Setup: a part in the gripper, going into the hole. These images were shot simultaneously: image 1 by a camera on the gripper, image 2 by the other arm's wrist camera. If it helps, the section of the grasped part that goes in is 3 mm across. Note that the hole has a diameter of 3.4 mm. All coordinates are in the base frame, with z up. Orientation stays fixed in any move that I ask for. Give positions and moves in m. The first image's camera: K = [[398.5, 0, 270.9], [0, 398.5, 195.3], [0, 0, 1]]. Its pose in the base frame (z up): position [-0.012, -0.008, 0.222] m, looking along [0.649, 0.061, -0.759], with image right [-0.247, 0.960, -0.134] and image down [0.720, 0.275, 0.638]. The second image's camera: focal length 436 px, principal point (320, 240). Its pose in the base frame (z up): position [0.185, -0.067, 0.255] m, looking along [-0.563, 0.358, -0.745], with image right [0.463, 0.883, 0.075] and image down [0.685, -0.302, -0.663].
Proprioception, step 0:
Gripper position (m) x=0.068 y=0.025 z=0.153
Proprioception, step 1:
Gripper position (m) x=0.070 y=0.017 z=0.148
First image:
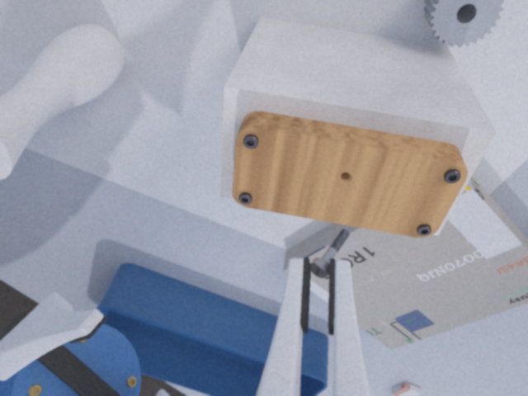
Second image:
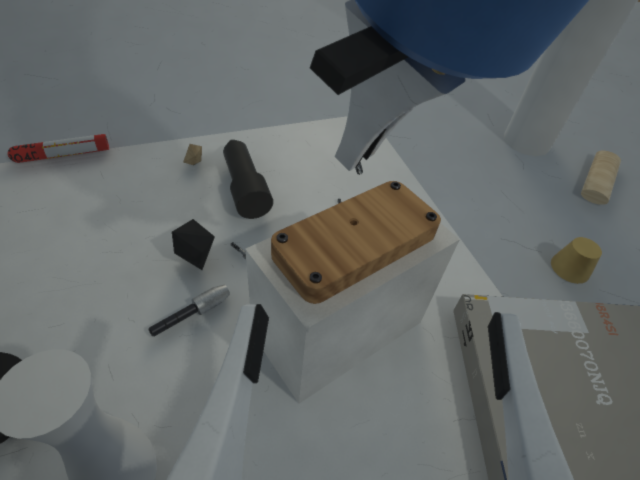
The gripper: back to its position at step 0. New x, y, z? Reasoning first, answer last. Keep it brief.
Now at x=0.070 y=0.017 z=0.148
Move by x=-0.002 y=0.008 z=0.005
x: 0.070 - 0.002 = 0.068
y: 0.017 + 0.008 = 0.025
z: 0.148 + 0.005 = 0.153
=> x=0.068 y=0.025 z=0.153
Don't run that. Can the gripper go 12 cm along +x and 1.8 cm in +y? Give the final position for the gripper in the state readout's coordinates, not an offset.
x=0.190 y=0.035 z=0.148
